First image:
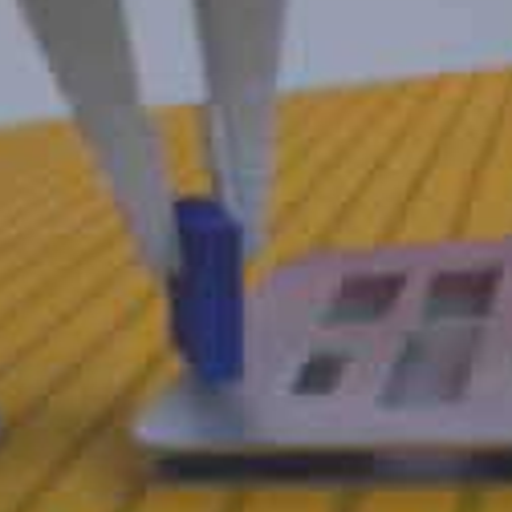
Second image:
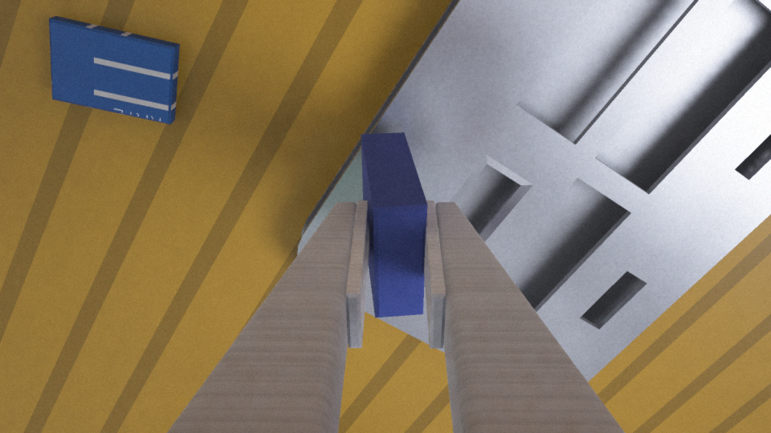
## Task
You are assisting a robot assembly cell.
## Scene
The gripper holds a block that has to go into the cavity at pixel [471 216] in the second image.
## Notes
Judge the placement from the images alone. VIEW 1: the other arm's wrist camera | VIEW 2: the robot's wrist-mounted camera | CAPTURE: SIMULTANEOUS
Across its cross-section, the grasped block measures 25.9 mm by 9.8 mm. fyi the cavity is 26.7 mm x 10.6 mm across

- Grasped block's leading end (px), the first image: [206, 362]

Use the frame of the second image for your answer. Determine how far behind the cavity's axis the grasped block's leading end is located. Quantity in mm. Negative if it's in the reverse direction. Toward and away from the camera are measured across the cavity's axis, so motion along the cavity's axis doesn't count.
-14.7
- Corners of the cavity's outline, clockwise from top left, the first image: [310, 347], [355, 345], [330, 390], [281, 391]

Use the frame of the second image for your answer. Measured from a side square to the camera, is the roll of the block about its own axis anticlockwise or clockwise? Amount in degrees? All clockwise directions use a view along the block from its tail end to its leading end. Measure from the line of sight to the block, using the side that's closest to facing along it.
10° clockwise

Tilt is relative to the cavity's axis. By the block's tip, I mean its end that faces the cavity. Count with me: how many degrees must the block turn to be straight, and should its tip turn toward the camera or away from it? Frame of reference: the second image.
5 degrees, away from the camera.
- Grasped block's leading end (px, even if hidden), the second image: [382, 182]
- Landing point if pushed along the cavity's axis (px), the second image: [382, 176]

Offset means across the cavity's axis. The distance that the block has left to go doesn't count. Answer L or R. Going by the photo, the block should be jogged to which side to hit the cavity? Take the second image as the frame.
R

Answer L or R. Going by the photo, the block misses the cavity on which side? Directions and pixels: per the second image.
L
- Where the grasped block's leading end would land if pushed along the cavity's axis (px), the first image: [208, 376]
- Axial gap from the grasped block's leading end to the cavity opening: 3.3 mm
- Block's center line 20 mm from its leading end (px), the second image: [392, 227]
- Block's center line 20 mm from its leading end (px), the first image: [202, 273]

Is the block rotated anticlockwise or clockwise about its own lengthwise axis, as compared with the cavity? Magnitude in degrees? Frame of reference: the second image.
33° anticlockwise

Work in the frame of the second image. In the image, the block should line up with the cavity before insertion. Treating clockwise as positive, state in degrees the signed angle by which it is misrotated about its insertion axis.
-33°

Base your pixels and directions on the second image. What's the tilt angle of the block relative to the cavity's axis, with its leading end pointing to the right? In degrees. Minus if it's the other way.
-5

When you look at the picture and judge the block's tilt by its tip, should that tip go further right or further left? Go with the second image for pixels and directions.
The tip should go further right.
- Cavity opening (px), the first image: [319, 367]
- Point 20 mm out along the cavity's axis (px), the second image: [483, 259]

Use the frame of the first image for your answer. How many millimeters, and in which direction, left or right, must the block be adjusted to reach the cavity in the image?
24.6 mm, right

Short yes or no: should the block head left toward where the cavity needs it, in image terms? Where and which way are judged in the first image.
No
